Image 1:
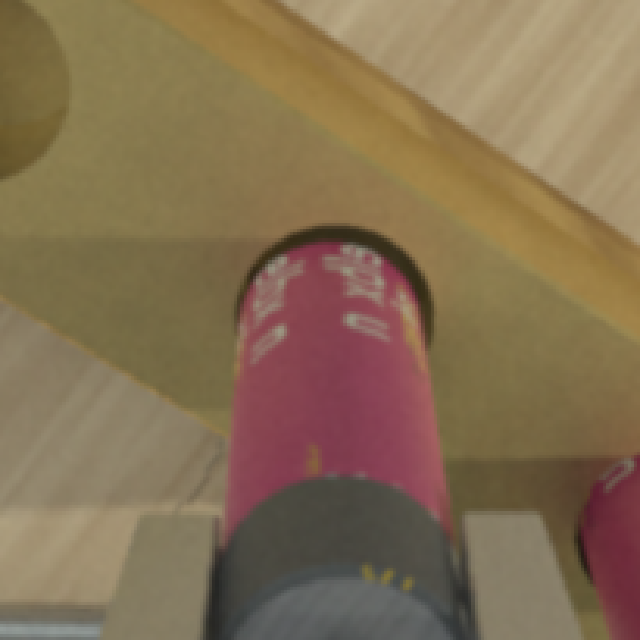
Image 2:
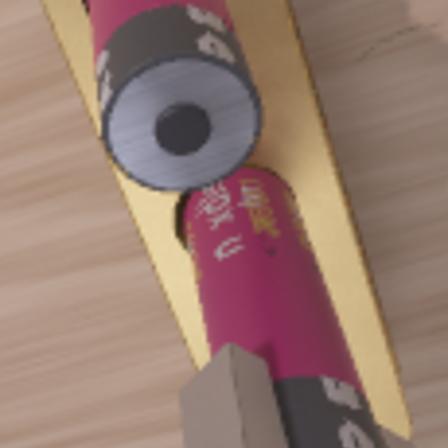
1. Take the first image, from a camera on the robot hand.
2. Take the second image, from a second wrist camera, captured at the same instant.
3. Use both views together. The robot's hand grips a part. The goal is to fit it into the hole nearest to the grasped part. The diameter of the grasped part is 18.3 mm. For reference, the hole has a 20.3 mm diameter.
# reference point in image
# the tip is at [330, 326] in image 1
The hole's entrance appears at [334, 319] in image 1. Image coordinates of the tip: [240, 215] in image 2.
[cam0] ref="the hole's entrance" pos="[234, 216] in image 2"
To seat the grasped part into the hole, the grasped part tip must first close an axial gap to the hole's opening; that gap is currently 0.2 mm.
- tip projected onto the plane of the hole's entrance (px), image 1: [330, 326]
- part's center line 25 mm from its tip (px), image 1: [333, 433]

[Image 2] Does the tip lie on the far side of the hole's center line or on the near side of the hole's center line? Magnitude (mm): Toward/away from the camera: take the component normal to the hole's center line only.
0.1 mm to the near side
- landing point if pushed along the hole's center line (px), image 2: [239, 214]

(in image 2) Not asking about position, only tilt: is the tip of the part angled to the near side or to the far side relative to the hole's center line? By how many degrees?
0.7 degrees to the far side

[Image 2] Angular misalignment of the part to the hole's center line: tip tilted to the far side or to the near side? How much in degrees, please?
0.7 degrees to the far side
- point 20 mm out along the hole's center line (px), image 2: [254, 288]
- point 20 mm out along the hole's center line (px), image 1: [336, 399]

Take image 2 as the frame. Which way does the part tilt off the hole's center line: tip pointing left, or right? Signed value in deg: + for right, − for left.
0.0
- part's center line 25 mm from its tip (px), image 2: [265, 306]

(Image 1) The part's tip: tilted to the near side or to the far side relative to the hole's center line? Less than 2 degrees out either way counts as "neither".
neither

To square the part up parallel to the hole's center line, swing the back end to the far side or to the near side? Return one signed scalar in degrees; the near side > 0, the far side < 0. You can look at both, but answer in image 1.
0.4
